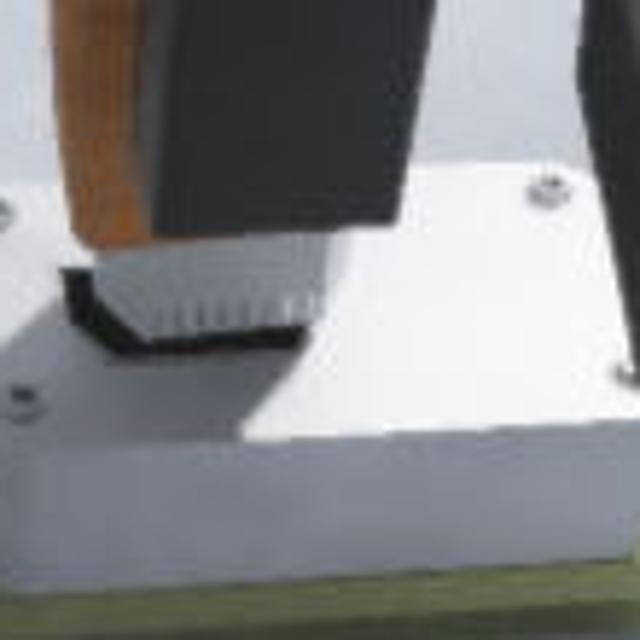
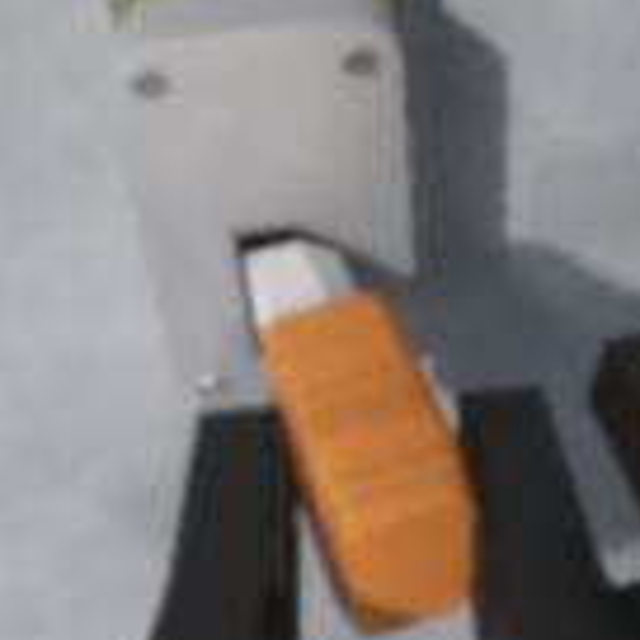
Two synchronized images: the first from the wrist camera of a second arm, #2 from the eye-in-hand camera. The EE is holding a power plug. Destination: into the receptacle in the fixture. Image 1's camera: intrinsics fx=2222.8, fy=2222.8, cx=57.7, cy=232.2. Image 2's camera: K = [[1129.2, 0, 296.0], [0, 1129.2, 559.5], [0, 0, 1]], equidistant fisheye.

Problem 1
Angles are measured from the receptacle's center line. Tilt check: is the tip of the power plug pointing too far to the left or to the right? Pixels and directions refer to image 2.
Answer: left
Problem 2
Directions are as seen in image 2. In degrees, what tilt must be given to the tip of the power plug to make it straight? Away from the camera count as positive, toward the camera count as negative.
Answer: +4°
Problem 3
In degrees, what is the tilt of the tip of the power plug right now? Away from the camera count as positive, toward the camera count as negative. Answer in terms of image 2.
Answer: -4°
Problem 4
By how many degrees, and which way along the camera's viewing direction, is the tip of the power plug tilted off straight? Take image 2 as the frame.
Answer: 4° toward the camera
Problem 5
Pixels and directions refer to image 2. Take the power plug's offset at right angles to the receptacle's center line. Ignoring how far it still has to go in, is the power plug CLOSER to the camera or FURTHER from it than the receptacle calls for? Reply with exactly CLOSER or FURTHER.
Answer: CLOSER
